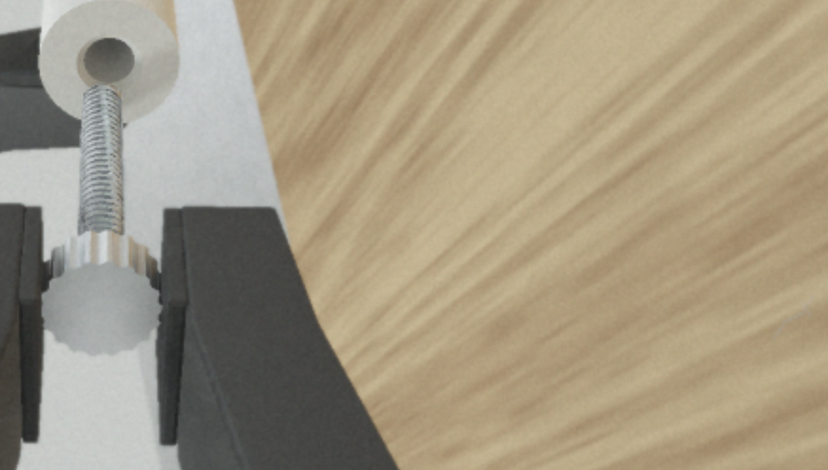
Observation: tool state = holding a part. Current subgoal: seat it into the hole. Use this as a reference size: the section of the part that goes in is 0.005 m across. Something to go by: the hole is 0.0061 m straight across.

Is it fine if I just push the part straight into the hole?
No. Shift the part 0.8 mm right and 4.7 mm closer to the camera. Then guide it straight in.
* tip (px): (102, 99)
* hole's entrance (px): (109, 64)
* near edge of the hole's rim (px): (109, 41)
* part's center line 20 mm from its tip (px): (101, 194)
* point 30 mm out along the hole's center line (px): (109, 208)

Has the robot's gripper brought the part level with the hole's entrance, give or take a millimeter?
yes
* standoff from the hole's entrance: 0.2 mm
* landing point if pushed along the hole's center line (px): (102, 98)
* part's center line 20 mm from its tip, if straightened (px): (101, 192)
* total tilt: 1°
